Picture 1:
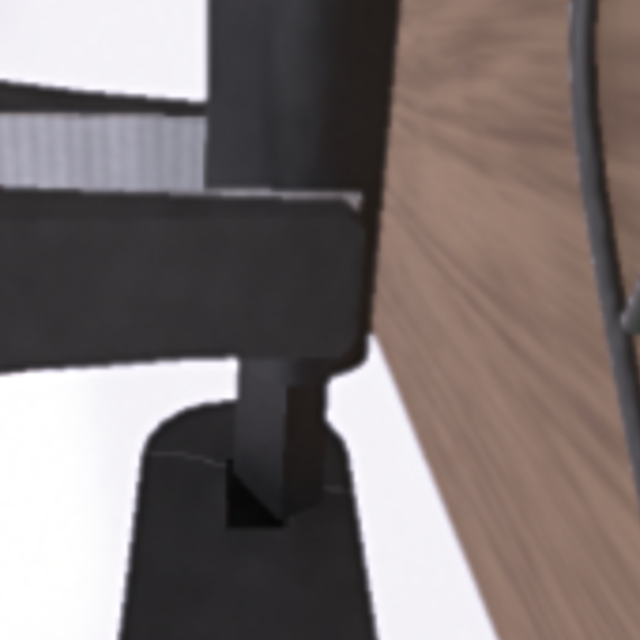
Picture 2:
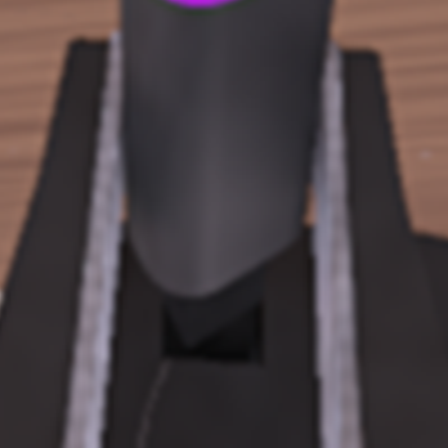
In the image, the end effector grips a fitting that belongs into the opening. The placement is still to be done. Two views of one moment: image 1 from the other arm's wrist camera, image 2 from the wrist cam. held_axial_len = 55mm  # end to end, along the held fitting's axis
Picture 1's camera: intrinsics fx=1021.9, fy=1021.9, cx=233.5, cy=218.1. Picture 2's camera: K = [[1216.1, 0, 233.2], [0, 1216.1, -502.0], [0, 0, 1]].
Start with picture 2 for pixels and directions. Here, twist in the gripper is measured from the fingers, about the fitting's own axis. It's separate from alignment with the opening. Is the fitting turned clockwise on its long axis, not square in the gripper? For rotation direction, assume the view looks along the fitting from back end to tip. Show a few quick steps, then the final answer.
Across its tip, its midline runs from x=174, y=324 to x=249, y=278
Square in the fingers, that would run from x=169, y=299 to x=255, y=302
So it's rolled about 32° counterclockwise
Final answer: no

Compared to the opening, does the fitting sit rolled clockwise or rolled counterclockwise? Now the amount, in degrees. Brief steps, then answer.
Across its tip, its midline runs from x=174, y=324 to x=249, y=278
Matched to the opening, that would run from x=169, y=299 to x=255, y=302
So it's rolled about 32° counterclockwise
Final answer: 32° counterclockwise

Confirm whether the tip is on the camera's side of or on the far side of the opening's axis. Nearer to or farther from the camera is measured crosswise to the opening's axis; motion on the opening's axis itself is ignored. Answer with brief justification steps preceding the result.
Picture 2: tip at x=212, y=301, opening at x=212, y=325
Picture 1: tip at x=276, y=488, opening at x=257, y=492
Let g be the gap along the axis, d the offset away from picture 2's camera, and s the offset to the right in picture 2
s ≈ -0.2 mm
In picture 2 it looks 1.2 mm out along the axis: 0.38 g + 0.92 d = 1.2
In picture 1 it looks 0.2 mm out along the axis: 0.75 g - 0.06 d - 0.66 s = 0.2
Solving: g = 0.2 mm, d = 1.2 mm
Final answer: far side

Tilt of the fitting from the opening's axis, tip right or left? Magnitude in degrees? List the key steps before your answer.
Tip at x=212, y=301
20 mm back along its center line: x=222, y=105
If it were straight, that would be at x=237, y=115
The difference has a component of 16.5 px left
At about 19.87 px/mm, that's 16.5 / 19.87 = 0.8 mm
Its back end leans asin(0.8 / 20) = 2° that way, so its tip points right
Final answer: 2° right
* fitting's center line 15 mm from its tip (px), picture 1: x=287, y=268
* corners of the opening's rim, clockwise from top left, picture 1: x=227, y=461, x=286, y=461, x=290, y=527, x=226, y=527
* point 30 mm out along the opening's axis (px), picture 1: x=264, y=3
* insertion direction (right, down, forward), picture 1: [0.00, 0.90, 0.44]
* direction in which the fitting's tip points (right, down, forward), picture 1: [-0.02, 0.91, 0.41]
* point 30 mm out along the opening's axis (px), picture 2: x=254, y=20
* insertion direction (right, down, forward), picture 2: [-0.07, 0.83, 0.55]
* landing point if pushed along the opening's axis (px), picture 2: x=212, y=303
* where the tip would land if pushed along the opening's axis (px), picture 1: x=276, y=492
